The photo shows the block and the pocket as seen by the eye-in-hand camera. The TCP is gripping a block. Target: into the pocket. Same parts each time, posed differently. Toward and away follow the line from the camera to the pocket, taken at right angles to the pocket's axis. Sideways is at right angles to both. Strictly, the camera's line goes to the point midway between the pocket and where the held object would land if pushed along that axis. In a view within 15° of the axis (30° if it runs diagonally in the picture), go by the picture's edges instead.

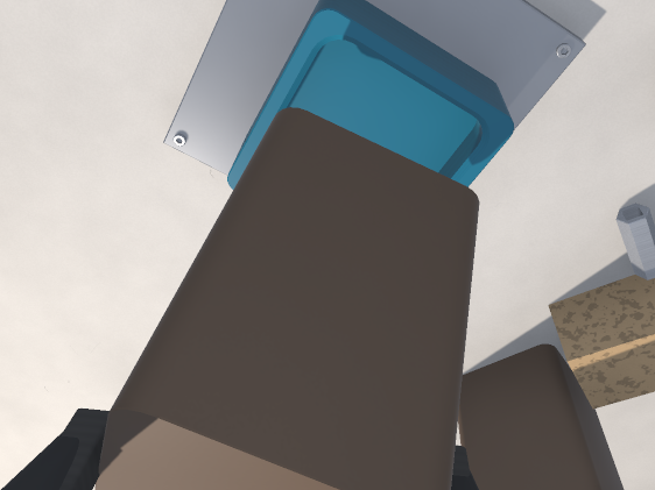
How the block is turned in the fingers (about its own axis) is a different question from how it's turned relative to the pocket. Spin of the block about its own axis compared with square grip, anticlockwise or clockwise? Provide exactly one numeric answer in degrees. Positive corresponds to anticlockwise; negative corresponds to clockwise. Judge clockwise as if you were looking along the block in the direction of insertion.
-18.1
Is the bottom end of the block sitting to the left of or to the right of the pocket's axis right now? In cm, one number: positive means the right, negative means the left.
-0.38
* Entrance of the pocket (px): (364, 156)

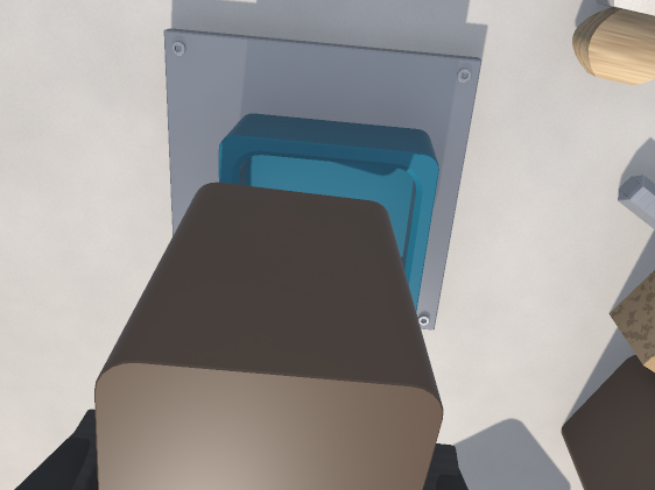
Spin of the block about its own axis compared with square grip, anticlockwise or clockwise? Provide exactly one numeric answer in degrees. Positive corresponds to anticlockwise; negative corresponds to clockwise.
-3.5
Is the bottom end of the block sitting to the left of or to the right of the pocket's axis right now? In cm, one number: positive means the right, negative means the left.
-0.92
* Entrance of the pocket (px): (322, 244)

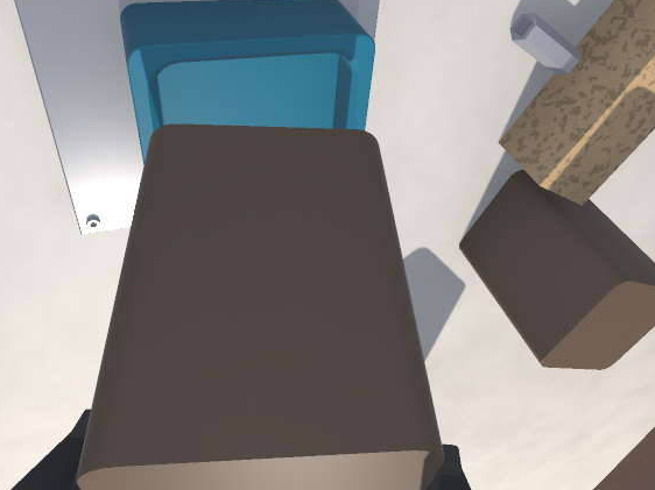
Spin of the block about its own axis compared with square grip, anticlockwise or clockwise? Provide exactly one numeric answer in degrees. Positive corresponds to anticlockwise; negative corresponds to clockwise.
-3.0
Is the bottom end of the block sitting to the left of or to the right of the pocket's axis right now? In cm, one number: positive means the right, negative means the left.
-0.51
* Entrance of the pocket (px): (260, 147)

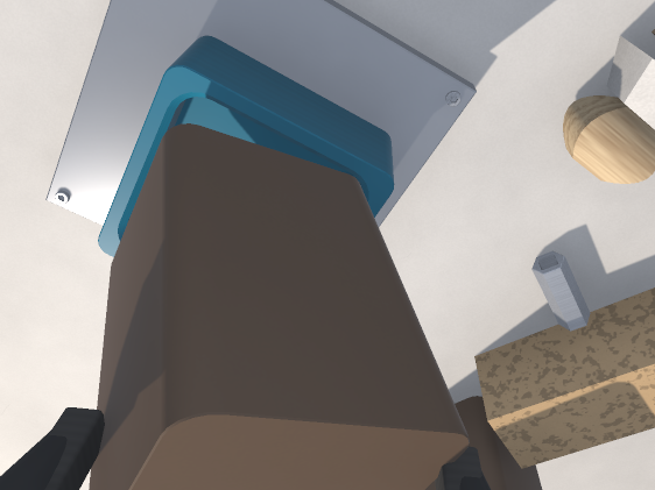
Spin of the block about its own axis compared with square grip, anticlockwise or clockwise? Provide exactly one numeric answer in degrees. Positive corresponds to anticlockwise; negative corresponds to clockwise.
-25.4
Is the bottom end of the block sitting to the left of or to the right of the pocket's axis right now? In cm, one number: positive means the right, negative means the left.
0.06
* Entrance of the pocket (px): (239, 216)

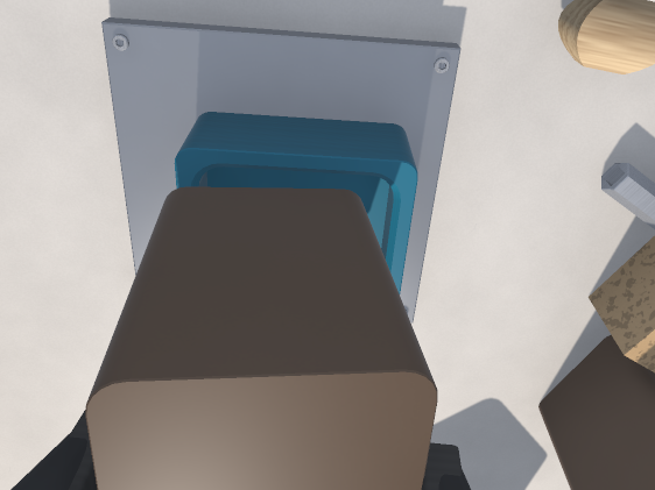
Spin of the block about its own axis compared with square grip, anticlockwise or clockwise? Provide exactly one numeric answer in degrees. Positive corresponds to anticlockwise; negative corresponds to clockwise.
0.9
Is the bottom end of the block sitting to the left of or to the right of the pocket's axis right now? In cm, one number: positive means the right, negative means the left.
-0.83
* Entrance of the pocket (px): (294, 257)
